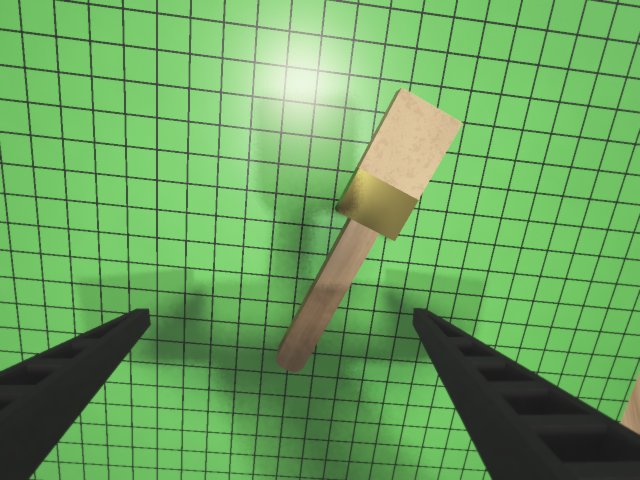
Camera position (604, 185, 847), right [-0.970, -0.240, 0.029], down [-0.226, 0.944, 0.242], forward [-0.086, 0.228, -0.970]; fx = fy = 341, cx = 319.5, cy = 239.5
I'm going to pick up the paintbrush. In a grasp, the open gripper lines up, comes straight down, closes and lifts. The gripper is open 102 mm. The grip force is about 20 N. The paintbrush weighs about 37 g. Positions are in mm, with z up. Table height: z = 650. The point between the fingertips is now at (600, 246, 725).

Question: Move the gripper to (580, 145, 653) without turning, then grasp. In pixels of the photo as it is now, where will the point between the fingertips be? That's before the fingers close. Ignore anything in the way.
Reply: (371, 91)

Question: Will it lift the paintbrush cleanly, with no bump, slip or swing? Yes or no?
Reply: No

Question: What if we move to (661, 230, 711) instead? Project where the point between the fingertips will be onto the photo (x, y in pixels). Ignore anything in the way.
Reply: (146, 234)

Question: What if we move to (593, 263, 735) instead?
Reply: (291, 371)

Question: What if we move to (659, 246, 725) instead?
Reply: (129, 283)

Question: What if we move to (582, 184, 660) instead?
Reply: (349, 164)

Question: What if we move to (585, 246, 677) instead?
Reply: (317, 280)

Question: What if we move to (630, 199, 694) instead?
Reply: (245, 174)

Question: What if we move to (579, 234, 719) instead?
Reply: (342, 292)
